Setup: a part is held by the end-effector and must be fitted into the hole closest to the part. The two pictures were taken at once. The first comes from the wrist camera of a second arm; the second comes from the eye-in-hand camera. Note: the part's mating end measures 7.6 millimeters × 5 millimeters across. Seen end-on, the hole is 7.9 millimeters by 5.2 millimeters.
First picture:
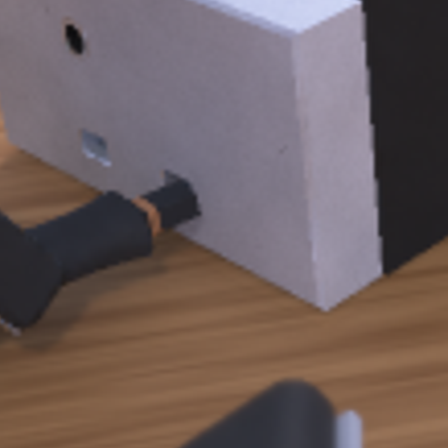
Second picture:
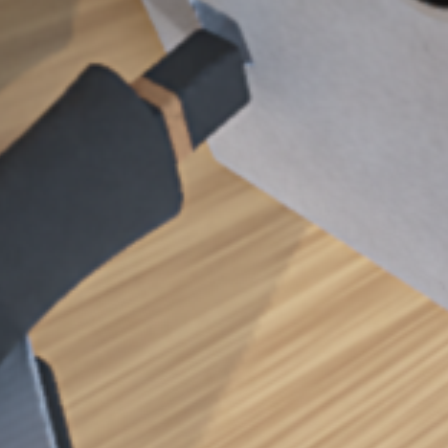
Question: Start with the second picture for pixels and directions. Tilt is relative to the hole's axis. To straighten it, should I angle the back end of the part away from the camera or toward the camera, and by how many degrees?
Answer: Away from the camera, 10 degrees
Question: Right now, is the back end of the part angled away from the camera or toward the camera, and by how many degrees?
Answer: Toward the camera, 10 degrees
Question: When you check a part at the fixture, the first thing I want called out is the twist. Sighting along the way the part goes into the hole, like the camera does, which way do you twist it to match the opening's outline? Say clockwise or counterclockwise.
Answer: clockwise
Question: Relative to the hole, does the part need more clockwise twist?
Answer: Yes.
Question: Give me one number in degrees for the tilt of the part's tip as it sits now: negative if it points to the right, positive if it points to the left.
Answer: -7°
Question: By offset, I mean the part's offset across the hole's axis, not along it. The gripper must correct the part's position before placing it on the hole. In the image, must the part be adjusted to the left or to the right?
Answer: To the left
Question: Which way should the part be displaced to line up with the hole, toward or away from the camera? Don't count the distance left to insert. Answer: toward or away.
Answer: toward
